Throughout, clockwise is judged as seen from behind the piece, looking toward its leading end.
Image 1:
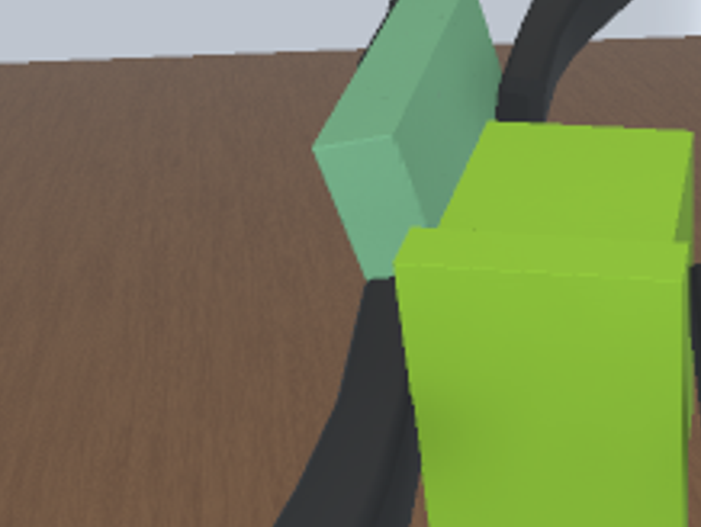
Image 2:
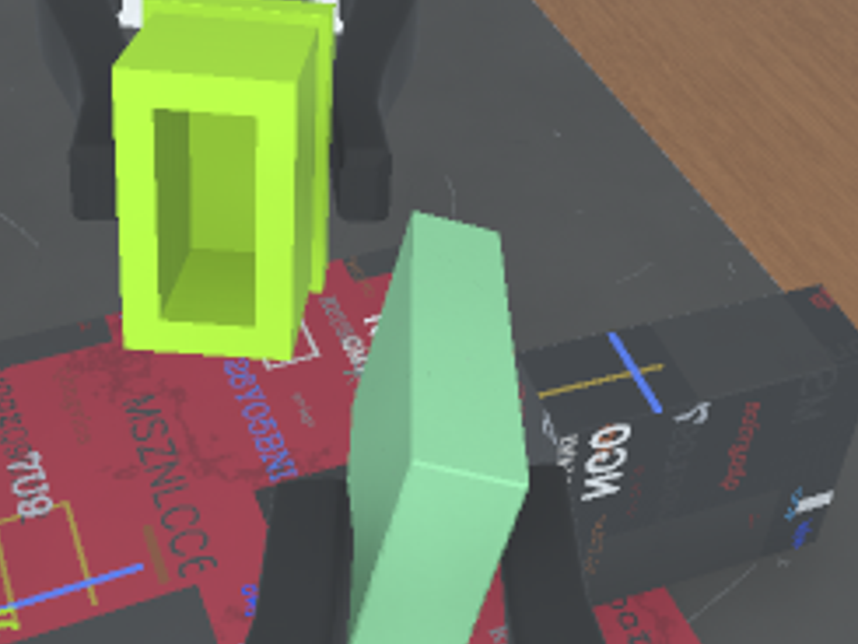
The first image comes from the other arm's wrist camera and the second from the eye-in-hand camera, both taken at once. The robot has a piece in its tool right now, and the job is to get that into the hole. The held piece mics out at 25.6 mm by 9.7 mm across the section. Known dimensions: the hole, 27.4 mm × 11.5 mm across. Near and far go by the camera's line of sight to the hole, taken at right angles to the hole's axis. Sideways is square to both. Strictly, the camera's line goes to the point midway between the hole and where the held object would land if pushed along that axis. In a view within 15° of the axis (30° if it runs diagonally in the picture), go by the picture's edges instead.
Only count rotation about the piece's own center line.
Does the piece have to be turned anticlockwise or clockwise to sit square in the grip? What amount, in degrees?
Anticlockwise, 19.3°
